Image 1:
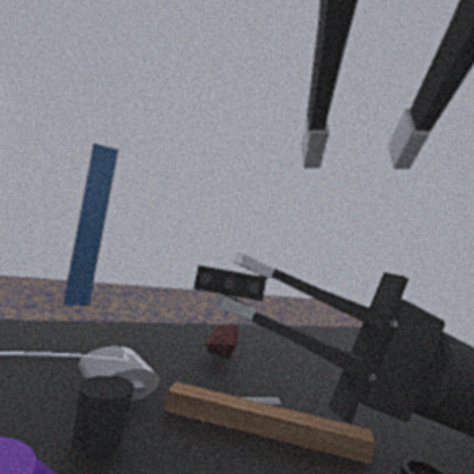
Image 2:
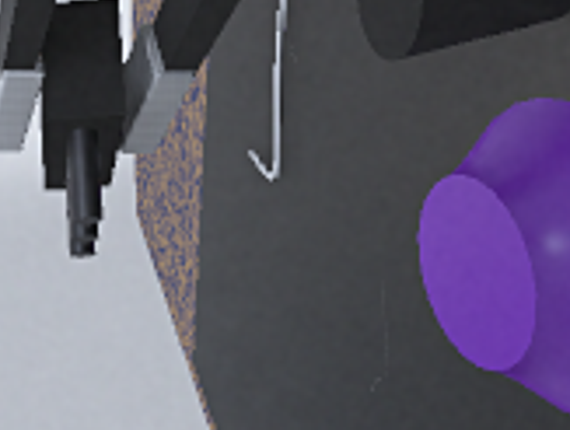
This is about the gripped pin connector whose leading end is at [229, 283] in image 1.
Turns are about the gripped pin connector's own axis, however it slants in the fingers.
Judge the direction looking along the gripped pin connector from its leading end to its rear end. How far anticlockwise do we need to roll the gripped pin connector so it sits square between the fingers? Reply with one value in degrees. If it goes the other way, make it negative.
-15

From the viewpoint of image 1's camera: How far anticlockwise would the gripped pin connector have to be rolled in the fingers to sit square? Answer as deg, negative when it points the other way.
-15
